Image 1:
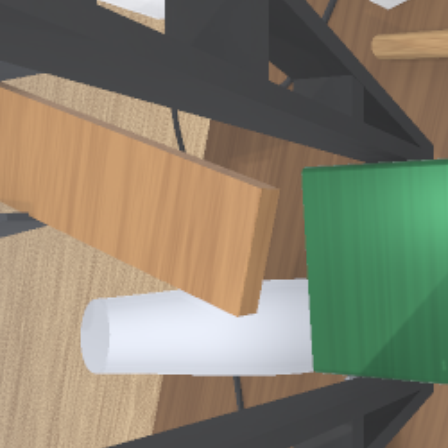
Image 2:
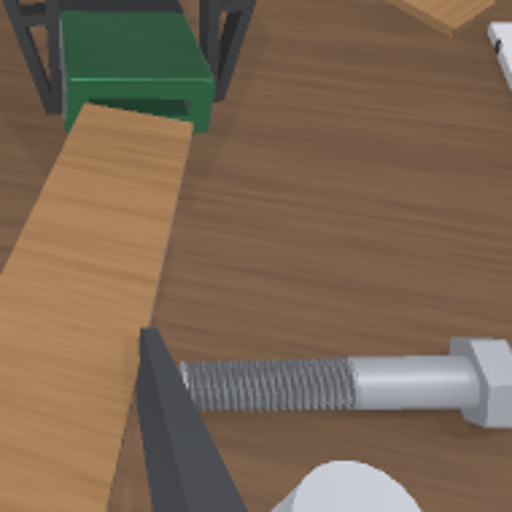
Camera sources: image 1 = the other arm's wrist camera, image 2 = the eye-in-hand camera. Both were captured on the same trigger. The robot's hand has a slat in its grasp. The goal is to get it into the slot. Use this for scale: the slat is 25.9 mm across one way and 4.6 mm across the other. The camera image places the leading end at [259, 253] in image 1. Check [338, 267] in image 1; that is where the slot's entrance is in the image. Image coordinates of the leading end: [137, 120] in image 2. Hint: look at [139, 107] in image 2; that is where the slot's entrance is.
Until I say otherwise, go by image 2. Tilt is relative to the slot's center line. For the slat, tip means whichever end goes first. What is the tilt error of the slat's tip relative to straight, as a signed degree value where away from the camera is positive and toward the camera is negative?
+5°

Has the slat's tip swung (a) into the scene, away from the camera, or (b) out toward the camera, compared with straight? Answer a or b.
a

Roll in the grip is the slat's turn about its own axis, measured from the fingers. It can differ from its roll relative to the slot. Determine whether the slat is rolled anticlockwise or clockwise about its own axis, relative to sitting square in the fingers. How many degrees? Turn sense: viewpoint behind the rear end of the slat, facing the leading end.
0°

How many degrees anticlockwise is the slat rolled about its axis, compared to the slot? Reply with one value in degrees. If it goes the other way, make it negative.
0

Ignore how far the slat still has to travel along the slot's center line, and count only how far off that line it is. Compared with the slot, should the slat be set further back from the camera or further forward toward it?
Further back

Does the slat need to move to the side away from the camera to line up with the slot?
Yes

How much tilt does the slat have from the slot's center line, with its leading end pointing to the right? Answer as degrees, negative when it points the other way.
18

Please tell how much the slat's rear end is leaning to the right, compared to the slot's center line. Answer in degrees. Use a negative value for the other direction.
-18
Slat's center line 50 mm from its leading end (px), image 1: [92, 180]
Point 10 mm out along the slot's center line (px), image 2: [145, 129]
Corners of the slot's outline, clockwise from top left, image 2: [88, 98], [191, 99], [189, 116], [87, 115]
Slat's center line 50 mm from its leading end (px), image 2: [85, 267]
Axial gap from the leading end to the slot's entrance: 14.2 mm
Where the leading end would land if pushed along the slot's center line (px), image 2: [129, 89]
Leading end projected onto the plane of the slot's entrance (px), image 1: [316, 253]
